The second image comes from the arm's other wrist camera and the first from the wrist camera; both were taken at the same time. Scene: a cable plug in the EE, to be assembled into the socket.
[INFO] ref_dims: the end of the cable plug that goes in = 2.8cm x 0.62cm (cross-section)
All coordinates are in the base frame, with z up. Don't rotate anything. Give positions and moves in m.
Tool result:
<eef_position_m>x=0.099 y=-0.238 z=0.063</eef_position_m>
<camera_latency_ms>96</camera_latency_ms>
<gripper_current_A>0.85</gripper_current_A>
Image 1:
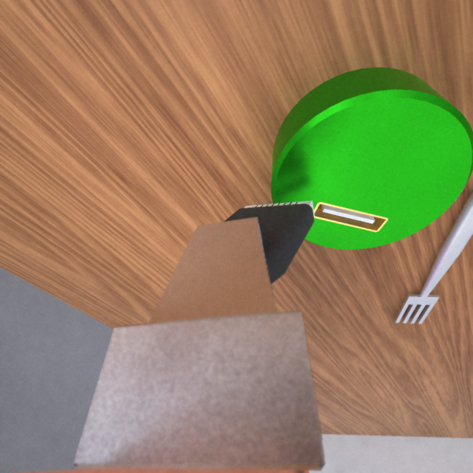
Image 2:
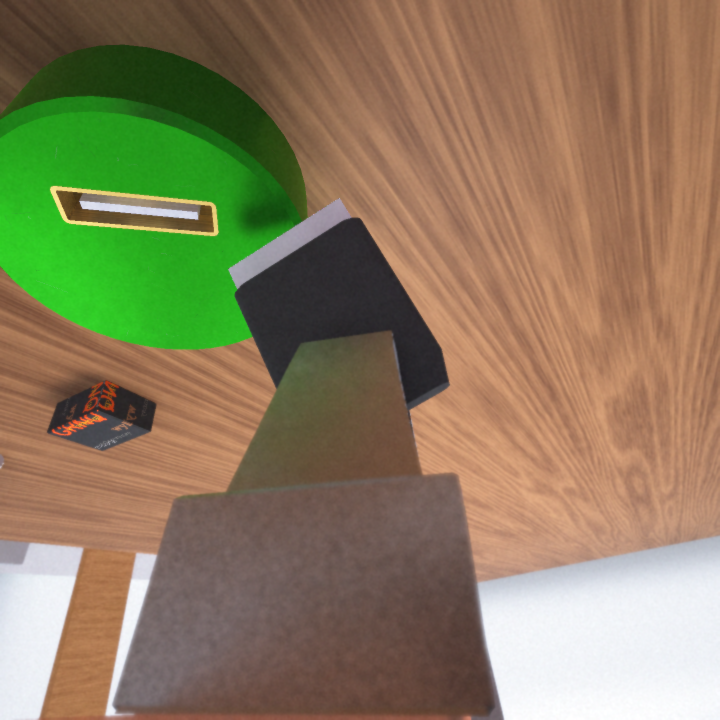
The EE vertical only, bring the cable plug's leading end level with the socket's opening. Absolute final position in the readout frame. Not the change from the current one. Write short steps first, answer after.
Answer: Now at x=0.099 y=-0.238 z=0.063
Move by x=0.000 y=0.000 z=-0.005
x: 0.099 + 0.000 = 0.099
y: -0.238 + 0.000 = -0.238
z: 0.063 - 0.005 = 0.058
So: x=0.099 y=-0.238 z=0.058

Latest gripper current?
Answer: 0.85 A
